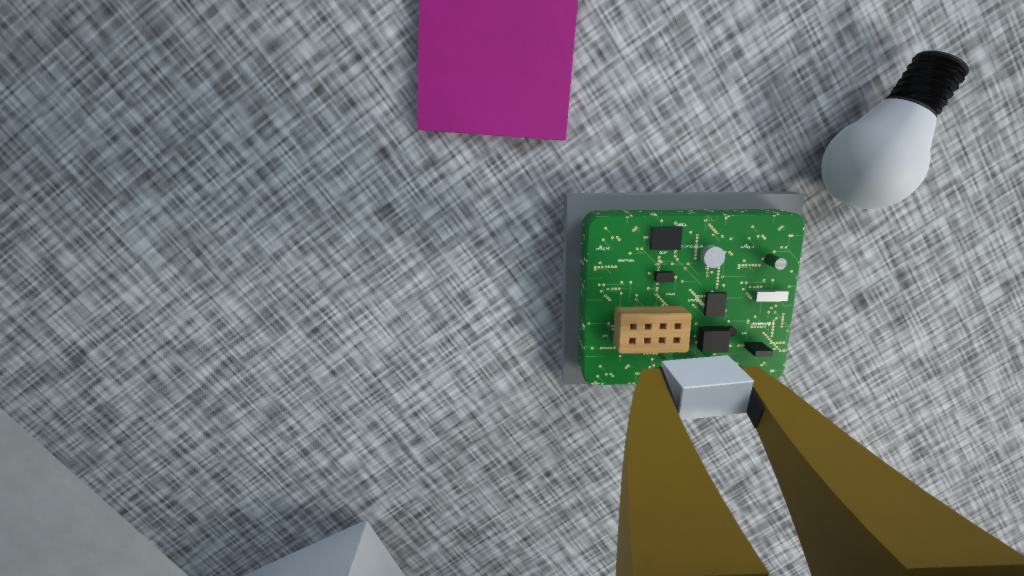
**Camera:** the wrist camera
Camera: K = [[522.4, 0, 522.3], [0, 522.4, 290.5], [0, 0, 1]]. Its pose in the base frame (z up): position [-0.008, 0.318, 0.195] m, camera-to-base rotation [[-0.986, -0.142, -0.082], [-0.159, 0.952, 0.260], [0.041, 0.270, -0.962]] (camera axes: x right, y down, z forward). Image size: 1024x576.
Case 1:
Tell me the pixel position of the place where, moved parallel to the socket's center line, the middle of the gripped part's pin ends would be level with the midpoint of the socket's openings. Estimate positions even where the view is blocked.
[667, 344]

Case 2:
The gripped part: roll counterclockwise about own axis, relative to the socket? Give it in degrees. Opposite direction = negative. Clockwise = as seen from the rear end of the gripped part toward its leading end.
0

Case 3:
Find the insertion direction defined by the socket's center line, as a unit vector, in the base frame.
[0.00, 0.00, -1.00]

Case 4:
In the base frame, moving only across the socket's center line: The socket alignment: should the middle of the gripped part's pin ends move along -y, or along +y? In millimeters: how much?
-y, 3 mm

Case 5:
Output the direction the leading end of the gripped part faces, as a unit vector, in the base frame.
[0.16, -0.13, -0.98]

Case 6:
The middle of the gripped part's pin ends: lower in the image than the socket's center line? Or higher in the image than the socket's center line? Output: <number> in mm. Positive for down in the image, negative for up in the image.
4

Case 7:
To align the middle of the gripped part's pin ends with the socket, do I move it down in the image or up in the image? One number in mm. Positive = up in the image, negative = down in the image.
4

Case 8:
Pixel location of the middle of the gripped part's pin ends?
[681, 360]

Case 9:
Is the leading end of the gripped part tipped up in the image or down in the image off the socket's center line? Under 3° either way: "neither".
up

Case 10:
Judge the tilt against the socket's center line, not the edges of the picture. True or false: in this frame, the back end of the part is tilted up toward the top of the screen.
False

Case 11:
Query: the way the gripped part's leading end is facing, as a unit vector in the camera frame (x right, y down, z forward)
[-0.18, -0.41, 0.90]

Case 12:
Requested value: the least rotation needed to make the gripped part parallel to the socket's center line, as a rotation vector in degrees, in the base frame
[7, 9, 0]

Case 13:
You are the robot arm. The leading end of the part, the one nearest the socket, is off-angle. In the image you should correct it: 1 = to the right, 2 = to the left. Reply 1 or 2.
1

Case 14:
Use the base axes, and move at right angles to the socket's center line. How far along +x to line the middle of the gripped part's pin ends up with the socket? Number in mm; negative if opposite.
5

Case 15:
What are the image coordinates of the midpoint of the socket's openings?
[654, 333]

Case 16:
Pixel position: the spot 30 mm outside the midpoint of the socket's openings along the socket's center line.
[684, 370]

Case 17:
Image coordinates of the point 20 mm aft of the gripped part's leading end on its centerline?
[713, 397]

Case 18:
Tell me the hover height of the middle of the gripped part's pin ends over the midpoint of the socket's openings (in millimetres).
14 mm

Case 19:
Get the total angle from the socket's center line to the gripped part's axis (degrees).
12°
